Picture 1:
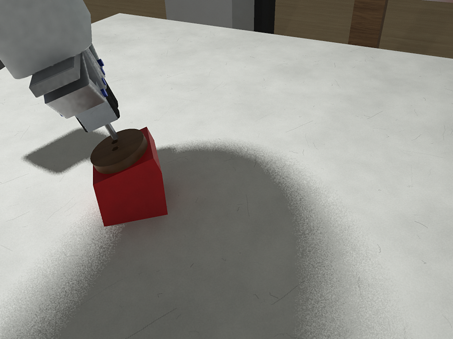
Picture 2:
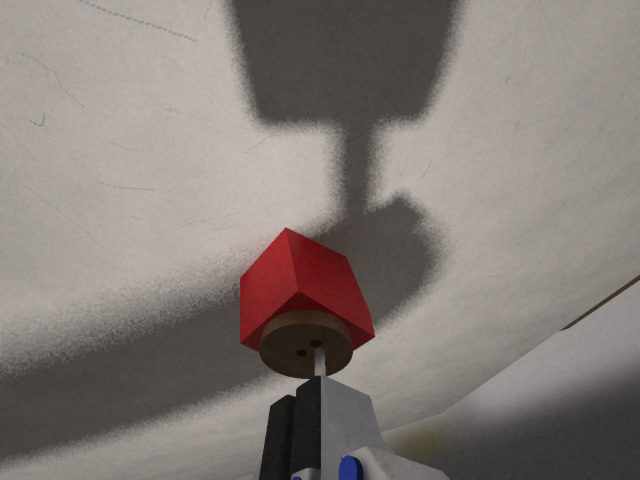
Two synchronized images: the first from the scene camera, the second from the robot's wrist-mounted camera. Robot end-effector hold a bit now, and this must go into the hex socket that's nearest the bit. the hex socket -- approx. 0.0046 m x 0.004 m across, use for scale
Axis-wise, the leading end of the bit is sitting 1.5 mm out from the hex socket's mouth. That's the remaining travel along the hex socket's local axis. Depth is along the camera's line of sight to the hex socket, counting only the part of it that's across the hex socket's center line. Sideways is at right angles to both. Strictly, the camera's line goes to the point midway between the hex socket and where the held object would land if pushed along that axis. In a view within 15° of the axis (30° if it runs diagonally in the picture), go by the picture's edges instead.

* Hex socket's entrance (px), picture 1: (114, 141)
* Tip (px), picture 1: (116, 138)
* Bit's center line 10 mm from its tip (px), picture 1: (108, 125)
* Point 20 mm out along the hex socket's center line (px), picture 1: (98, 115)
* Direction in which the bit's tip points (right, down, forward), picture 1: [0.31, 0.73, 0.61]
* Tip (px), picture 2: (319, 349)
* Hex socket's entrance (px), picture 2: (315, 344)
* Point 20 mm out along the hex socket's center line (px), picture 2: (314, 405)
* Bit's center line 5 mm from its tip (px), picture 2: (319, 363)
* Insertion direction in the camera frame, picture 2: [0.00, -0.54, 0.84]
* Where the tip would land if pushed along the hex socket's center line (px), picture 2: (319, 345)
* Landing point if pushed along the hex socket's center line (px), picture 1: (117, 140)

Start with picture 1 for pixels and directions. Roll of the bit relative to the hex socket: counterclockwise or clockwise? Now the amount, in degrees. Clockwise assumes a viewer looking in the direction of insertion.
Unclear from this view: somewhere between 25.0 degrees clockwise and 6.0 degrees counterclockwise. A closer look or another angle would help.
